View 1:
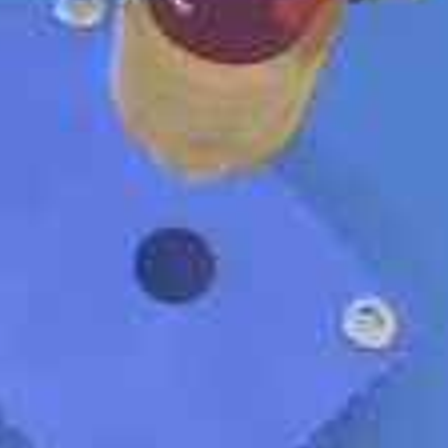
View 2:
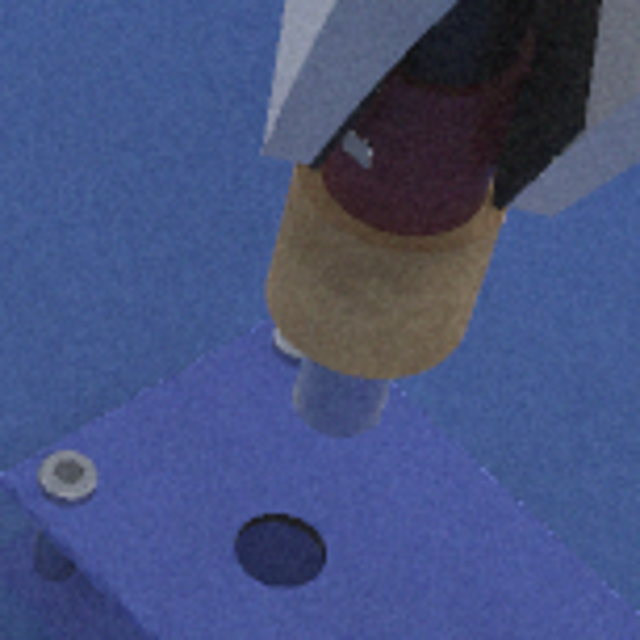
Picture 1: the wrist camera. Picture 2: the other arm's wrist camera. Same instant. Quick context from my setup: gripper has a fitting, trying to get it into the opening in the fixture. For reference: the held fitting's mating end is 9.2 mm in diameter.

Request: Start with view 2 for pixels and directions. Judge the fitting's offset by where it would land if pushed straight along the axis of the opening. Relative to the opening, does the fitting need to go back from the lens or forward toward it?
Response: Back from the lens, 2 mm.
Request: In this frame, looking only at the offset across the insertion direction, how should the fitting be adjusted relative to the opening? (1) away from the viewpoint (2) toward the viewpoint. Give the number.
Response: 1
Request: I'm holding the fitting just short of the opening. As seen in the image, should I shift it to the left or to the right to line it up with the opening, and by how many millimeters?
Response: To the left, 1 mm
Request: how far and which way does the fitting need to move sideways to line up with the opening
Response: 1 mm left
